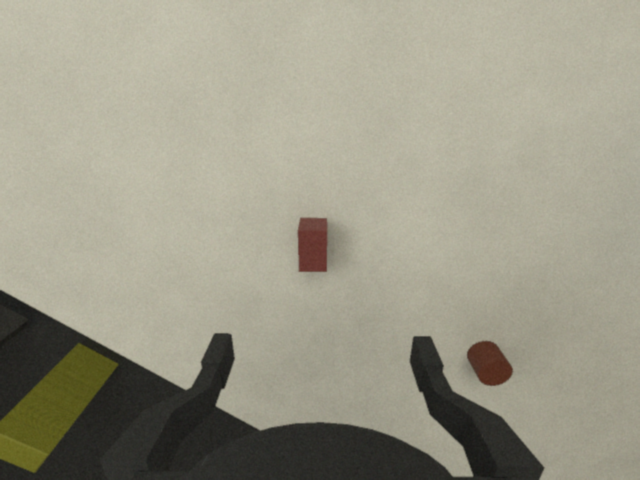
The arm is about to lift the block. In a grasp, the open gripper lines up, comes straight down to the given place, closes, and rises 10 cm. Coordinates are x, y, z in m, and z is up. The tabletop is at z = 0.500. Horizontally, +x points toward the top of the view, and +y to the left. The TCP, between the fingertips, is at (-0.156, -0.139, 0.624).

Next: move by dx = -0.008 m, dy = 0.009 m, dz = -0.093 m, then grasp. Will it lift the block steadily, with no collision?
No.

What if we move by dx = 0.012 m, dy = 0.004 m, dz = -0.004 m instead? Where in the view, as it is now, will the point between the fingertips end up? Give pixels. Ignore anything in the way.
(313, 318)

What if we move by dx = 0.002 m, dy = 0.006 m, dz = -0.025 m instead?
(309, 308)
